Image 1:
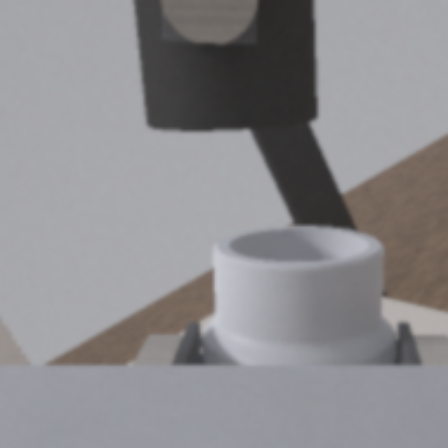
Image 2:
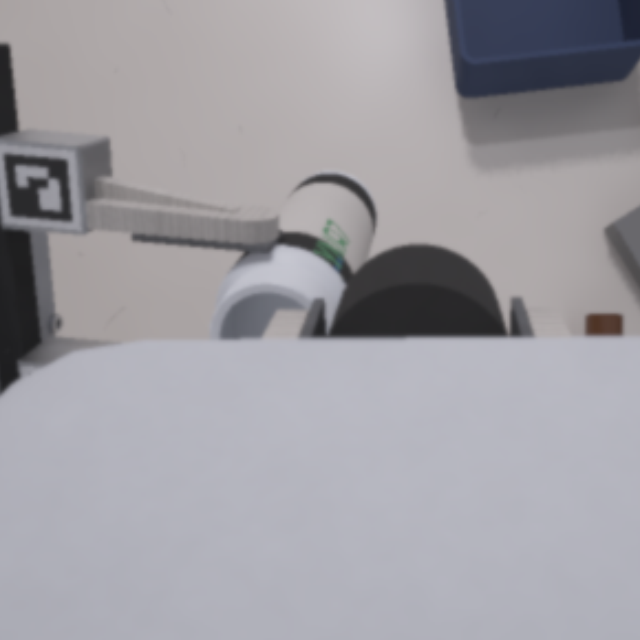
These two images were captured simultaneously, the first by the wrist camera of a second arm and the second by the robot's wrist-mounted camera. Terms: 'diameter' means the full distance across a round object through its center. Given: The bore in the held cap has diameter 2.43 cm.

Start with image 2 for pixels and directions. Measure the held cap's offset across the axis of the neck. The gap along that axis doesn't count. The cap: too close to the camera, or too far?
Too close
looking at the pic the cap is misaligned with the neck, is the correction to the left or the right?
to the left
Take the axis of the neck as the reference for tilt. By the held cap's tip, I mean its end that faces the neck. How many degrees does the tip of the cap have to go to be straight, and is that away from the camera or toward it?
2°, toward the camera
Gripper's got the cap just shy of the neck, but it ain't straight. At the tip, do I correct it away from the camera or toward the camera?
Toward
